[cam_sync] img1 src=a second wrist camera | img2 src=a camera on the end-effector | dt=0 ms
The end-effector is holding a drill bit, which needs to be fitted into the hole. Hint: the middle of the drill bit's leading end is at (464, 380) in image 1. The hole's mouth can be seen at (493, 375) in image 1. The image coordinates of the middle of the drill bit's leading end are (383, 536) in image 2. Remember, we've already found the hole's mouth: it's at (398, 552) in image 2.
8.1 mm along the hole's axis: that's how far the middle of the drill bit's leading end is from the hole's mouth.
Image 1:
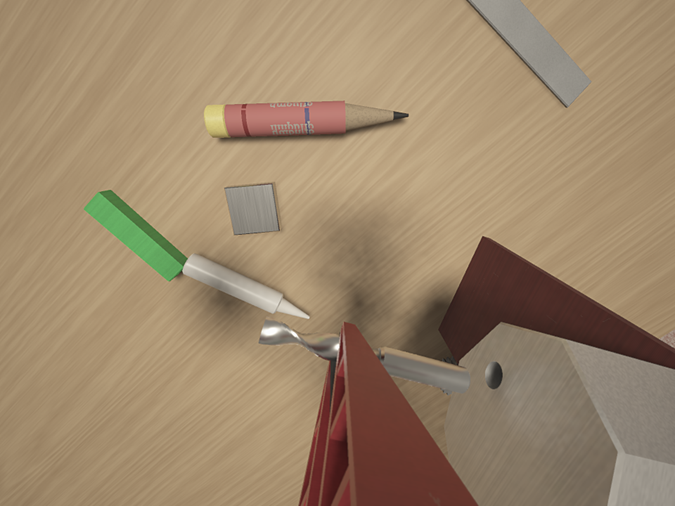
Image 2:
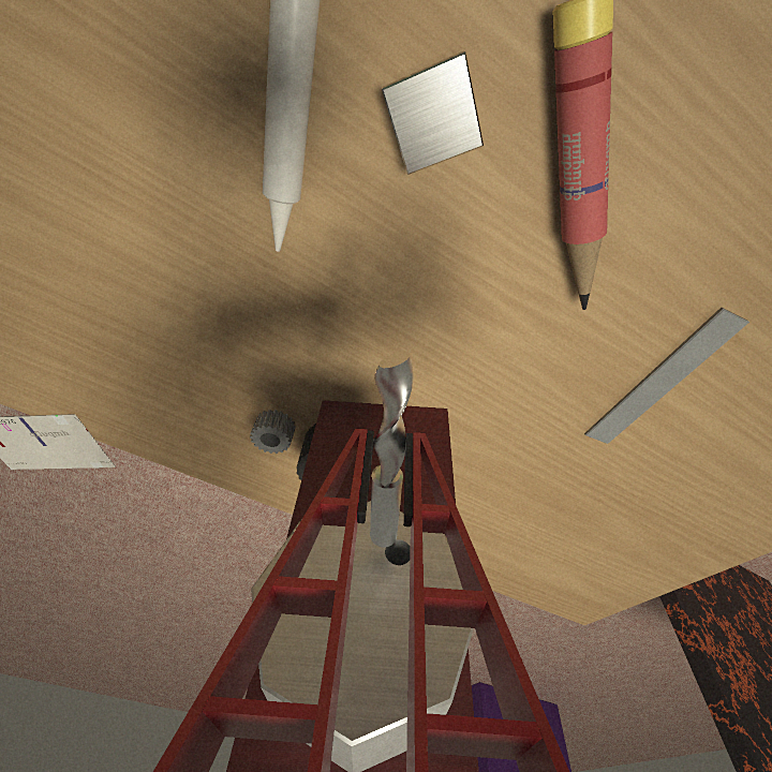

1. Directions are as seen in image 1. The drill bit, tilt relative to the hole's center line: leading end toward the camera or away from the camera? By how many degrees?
0°
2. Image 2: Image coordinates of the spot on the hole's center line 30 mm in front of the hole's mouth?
(404, 499)
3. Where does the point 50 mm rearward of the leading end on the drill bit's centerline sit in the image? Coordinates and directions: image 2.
(390, 428)
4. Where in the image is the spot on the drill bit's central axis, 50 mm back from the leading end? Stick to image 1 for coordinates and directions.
(326, 345)
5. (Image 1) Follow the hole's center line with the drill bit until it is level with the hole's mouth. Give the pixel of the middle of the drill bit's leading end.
(485, 385)
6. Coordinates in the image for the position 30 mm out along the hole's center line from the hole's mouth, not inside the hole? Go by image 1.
(412, 354)
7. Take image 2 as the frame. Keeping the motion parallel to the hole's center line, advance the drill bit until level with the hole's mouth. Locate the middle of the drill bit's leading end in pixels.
(382, 549)
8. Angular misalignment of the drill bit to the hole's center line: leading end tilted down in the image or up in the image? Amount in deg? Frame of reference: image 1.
0°
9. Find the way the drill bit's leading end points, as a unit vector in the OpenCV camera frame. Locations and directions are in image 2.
[-0.04, 0.77, 0.64]
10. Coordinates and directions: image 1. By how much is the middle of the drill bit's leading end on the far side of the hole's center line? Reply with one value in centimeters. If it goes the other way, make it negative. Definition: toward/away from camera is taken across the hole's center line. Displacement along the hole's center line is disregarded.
+0.4
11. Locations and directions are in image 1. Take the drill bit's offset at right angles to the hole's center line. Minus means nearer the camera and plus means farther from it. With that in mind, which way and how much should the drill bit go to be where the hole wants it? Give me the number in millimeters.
-4 mm
